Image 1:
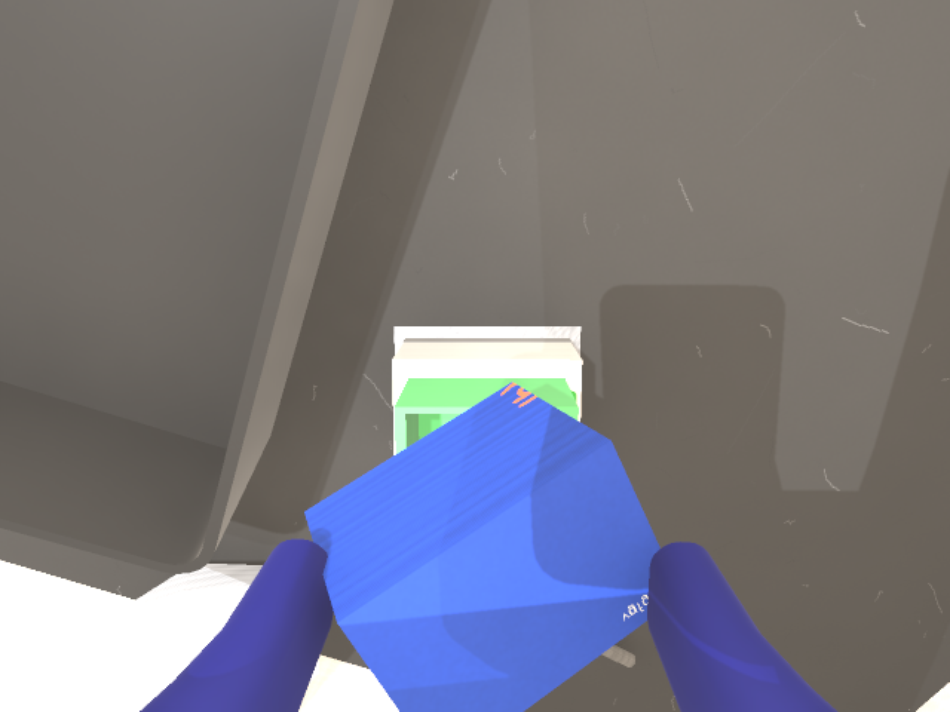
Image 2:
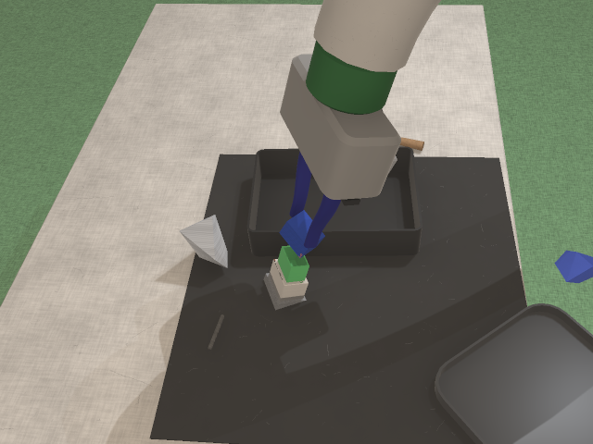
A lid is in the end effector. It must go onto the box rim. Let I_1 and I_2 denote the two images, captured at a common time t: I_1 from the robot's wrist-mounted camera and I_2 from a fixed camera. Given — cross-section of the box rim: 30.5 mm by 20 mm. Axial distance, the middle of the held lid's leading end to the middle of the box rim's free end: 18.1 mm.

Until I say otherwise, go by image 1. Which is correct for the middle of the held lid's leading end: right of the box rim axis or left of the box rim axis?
left
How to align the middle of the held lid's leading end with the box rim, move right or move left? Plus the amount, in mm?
5 mm right
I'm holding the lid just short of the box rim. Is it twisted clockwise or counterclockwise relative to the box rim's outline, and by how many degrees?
Counterclockwise, 27.2 degrees.
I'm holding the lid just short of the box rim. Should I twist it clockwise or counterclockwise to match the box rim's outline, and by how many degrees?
Clockwise, 27.2 degrees.
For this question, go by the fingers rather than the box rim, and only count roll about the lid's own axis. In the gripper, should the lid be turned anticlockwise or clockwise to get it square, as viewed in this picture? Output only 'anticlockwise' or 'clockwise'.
clockwise
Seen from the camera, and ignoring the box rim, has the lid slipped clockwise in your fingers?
No
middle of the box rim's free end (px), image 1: (486, 464)
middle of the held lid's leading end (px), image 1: (447, 507)
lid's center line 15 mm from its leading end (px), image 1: (484, 555)
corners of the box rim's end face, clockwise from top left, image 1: (394, 407), (578, 407), (575, 520), (397, 519)
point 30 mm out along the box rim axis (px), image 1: (485, 545)
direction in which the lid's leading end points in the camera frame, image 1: [-0.34, -0.21, 0.92]
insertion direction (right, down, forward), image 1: [0.02, -0.20, 0.98]
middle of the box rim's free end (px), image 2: (295, 256)
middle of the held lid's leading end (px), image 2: (297, 239)
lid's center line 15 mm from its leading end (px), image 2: (302, 233)
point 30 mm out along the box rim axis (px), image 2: (302, 235)
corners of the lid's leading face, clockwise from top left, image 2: (279, 232), (295, 221), (316, 247), (299, 258)
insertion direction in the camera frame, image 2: [-0.22, 0.72, 0.66]
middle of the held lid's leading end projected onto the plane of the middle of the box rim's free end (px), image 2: (293, 252)
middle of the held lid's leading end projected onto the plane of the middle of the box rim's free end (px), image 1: (454, 464)
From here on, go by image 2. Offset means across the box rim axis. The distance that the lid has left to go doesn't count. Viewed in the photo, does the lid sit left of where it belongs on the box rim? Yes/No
Yes
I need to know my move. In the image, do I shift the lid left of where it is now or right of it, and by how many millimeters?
Right of it, 3 mm
